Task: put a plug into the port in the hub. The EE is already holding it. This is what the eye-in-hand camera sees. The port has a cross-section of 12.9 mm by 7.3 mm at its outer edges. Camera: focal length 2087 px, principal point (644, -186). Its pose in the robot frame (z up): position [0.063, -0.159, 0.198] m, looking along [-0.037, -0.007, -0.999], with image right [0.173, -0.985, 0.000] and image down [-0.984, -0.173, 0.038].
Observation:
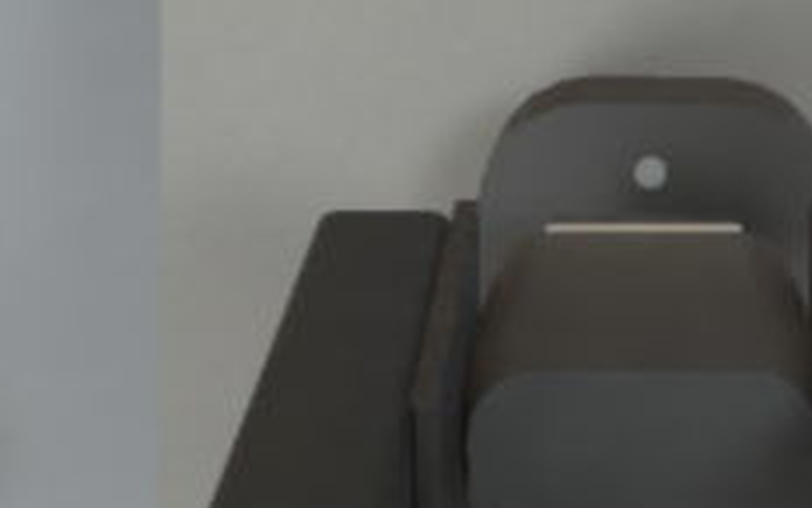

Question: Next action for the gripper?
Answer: Shift the plug 1 mm down in the image. Then guide it straight in.

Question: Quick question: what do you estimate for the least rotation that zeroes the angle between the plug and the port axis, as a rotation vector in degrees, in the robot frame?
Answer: [0, 0, 0]

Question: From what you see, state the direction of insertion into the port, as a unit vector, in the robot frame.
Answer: [0.00, 0.00, -1.00]

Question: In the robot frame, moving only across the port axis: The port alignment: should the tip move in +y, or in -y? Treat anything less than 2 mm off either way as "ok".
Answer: ok

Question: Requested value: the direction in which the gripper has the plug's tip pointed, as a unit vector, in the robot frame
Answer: [0.00, 0.00, -1.00]

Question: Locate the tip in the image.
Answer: (643, 277)

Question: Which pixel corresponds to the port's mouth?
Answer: (648, 269)

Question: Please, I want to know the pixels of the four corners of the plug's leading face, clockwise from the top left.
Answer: (545, 223), (742, 223), (742, 330), (545, 330)

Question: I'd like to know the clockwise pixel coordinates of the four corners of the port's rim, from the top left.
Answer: (551, 212), (748, 215), (746, 325), (549, 322)

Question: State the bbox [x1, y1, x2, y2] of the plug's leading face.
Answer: [545, 223, 742, 330]

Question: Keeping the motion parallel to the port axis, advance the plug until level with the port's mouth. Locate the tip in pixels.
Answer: (643, 258)

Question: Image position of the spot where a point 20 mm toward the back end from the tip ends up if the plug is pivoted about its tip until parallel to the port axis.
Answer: (643, 373)
